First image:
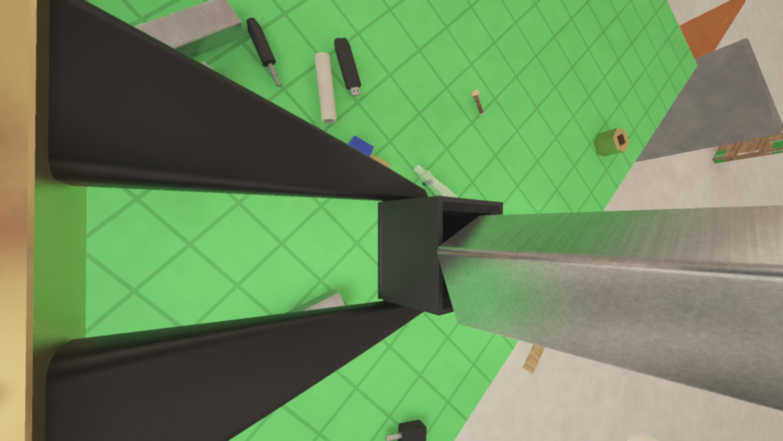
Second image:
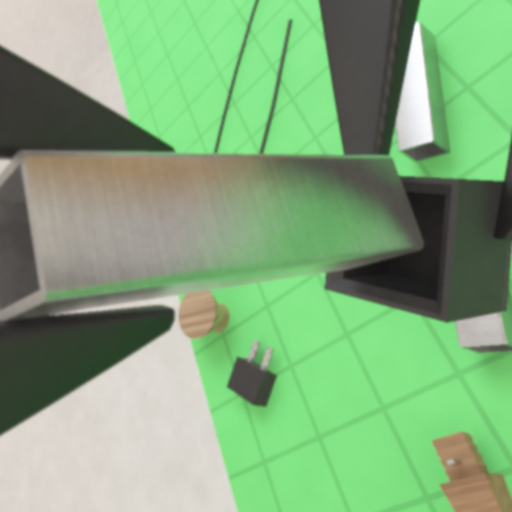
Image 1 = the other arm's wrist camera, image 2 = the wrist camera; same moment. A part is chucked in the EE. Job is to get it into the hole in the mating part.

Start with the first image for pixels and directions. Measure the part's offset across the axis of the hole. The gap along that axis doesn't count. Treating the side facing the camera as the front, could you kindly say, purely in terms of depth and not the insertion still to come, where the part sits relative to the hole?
In front of it
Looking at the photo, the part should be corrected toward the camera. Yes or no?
No
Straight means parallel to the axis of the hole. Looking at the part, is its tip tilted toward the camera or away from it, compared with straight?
toward
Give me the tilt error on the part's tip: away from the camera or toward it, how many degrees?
Toward the camera, 2°
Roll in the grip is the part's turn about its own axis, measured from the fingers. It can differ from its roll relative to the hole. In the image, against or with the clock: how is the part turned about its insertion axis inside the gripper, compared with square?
against the clock
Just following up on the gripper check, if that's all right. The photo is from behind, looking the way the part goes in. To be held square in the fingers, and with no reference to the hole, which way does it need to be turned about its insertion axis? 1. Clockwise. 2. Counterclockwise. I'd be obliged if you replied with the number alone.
1
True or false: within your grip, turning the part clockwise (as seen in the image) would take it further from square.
False
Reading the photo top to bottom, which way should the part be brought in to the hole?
Toward the top
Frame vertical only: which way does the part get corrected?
Toward the top
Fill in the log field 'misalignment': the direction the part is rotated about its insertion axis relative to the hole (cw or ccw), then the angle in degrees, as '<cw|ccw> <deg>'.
ccw 24
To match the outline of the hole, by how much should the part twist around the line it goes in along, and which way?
Clockwise, 24°.
